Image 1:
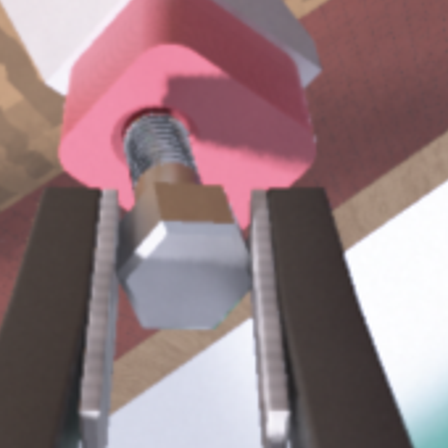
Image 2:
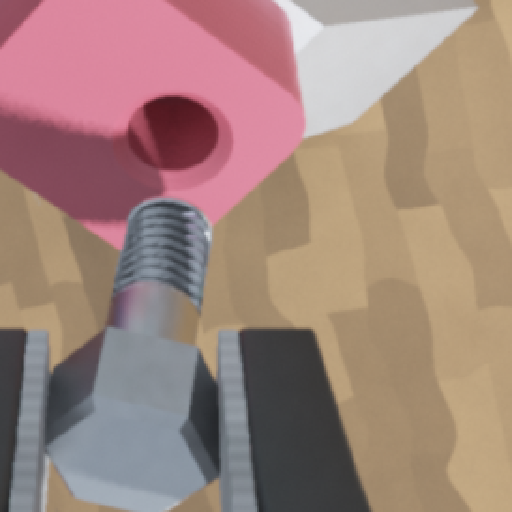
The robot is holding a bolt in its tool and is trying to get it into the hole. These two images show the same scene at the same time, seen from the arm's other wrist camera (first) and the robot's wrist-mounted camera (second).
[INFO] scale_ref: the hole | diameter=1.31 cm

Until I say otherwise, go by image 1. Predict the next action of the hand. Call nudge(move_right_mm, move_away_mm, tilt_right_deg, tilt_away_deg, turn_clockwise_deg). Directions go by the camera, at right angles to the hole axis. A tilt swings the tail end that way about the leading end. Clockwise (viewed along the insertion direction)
nudge(-0.1, 7.3, -7, 6, 0)

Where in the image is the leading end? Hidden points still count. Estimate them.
[156, 140]

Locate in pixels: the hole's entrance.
[155, 140]

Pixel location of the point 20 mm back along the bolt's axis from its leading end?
[171, 204]

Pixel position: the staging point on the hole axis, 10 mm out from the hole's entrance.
[155, 173]

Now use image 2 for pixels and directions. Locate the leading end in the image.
[170, 226]

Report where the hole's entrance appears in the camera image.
[172, 141]

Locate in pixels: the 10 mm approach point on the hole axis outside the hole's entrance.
[172, 183]

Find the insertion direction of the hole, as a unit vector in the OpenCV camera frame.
[0.03, -0.49, 0.87]

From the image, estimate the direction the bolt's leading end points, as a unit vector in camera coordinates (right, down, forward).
[0.15, -0.56, 0.81]

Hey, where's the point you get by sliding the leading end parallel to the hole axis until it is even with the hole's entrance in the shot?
[170, 183]

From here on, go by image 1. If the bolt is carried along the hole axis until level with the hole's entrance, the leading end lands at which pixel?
[155, 108]

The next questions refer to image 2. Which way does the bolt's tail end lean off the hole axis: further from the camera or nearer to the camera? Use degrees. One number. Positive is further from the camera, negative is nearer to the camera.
6

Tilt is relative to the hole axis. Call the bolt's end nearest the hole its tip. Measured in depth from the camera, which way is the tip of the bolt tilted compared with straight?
Toward the camera
